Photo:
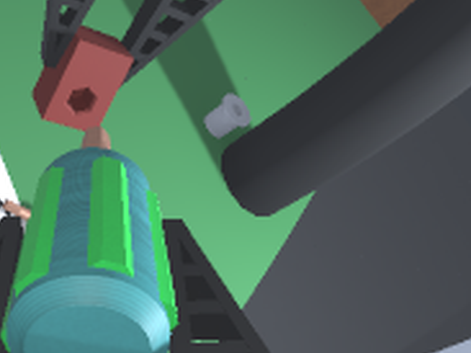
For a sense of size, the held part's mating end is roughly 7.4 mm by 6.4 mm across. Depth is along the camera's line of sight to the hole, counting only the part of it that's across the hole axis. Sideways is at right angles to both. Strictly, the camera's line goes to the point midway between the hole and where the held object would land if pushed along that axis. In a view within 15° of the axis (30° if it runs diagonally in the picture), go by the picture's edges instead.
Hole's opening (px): [81, 101]
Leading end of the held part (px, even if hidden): [96, 137]
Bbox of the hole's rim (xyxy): [67, 89, 94, 113]
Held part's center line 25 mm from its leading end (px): [94, 179]
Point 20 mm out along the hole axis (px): [101, 137]
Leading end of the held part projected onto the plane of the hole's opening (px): [79, 105]
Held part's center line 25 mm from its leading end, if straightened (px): [126, 193]

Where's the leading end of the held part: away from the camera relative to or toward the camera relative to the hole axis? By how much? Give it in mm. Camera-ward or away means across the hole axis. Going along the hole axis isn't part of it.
1.1 mm away

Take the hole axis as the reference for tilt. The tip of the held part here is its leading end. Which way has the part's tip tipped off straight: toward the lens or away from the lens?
Away from the lens, by 17°.

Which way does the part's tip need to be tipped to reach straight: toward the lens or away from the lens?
Toward the lens, by 17°.

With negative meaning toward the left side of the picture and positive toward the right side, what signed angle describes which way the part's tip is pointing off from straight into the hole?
+11°

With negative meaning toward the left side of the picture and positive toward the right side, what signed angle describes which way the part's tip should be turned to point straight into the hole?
-11°

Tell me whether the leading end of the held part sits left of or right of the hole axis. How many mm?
1.2 mm left

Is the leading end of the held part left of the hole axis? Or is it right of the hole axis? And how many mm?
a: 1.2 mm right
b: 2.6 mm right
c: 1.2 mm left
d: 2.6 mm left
c

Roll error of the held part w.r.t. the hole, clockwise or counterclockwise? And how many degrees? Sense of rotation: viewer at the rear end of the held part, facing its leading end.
Can't tell exactly from this view: somewhere between 13° clockwise and 16° counterclockwise. I'd look again from closer, or from another side.
